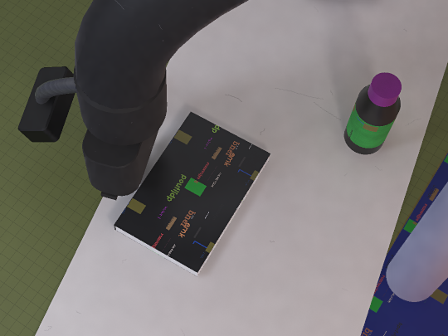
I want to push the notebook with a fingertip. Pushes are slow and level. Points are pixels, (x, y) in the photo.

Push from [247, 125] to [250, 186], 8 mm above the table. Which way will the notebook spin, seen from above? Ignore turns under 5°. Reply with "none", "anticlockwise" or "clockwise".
clockwise
